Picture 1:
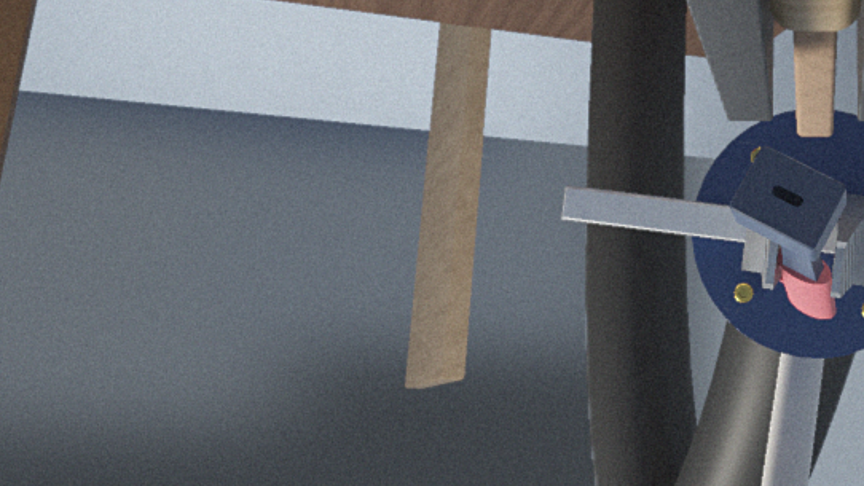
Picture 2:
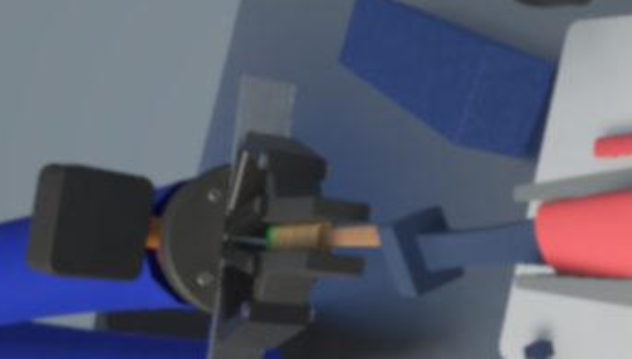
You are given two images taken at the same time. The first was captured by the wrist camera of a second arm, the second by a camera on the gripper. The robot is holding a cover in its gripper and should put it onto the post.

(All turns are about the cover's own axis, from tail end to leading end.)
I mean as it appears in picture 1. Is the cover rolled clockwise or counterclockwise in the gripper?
clockwise

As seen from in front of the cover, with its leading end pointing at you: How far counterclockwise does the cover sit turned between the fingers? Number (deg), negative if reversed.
-21

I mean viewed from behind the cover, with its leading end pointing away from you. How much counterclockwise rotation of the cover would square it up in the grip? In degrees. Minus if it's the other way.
-21
